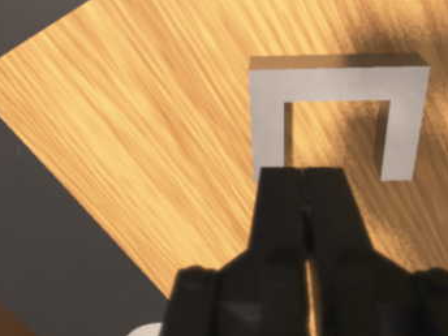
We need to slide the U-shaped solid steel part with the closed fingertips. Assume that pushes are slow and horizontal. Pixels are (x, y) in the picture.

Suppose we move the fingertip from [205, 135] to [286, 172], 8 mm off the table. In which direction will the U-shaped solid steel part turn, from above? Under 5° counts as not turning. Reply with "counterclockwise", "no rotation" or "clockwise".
counterclockwise
